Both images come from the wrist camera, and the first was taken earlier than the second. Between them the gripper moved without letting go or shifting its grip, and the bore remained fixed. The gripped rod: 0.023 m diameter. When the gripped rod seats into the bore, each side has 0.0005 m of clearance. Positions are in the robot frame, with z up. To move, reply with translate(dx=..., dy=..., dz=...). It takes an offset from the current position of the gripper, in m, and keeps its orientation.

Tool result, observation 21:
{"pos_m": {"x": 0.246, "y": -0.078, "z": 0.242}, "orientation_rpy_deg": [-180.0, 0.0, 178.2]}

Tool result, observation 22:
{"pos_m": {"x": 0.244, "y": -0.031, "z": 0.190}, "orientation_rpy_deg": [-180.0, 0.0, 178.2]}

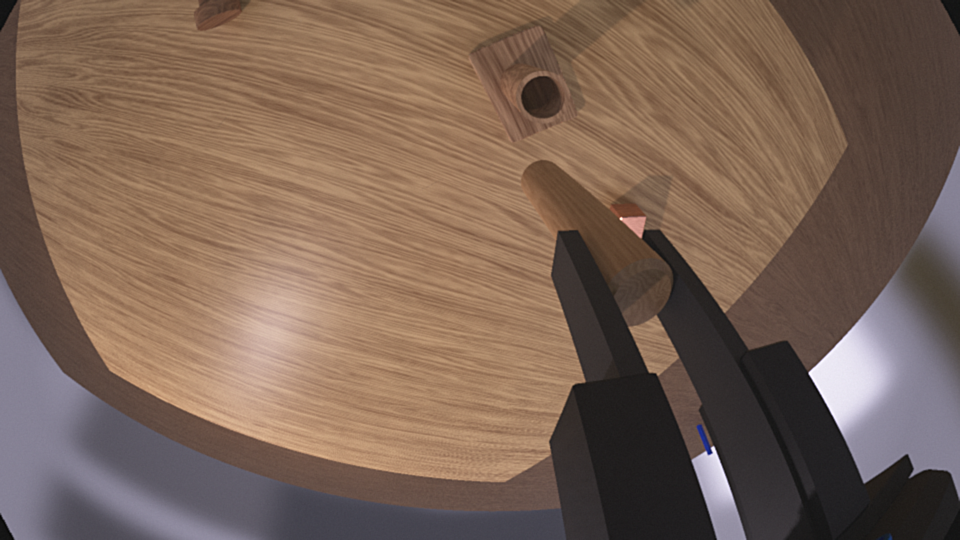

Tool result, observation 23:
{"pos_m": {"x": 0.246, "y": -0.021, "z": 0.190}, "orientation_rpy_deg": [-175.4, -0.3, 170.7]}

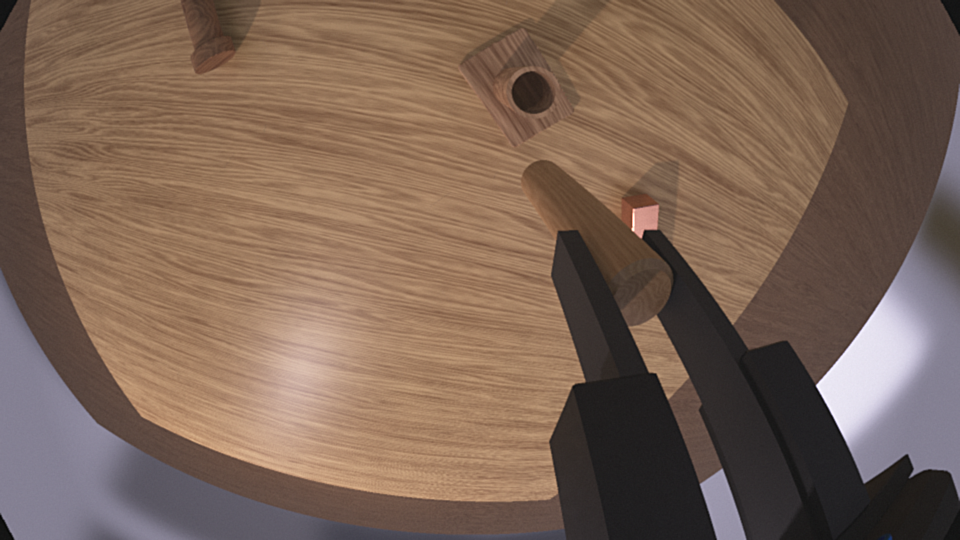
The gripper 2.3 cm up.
translate(dx=0.000, dy=0.000, dz=0.023)
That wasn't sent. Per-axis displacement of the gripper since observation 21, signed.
{"x": 0.000, "y": 0.057, "z": -0.052}
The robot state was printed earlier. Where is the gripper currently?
{"x": 0.246, "y": -0.021, "z": 0.190}
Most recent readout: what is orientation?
[-175.4, -0.3, 170.7]
